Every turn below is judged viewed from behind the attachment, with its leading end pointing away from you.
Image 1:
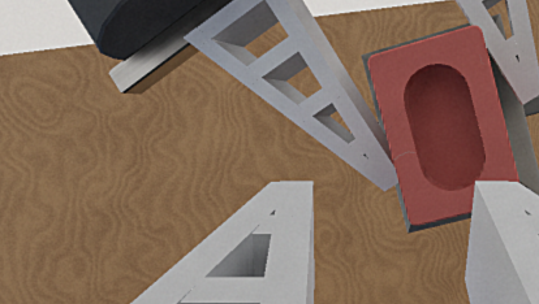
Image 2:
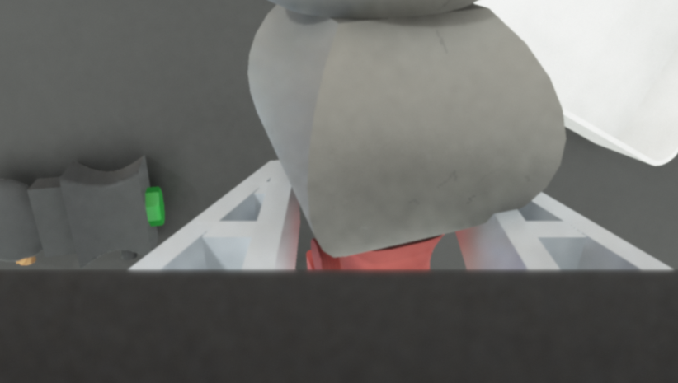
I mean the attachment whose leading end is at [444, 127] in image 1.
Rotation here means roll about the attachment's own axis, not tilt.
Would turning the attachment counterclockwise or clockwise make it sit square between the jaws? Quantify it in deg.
17.6° clockwise
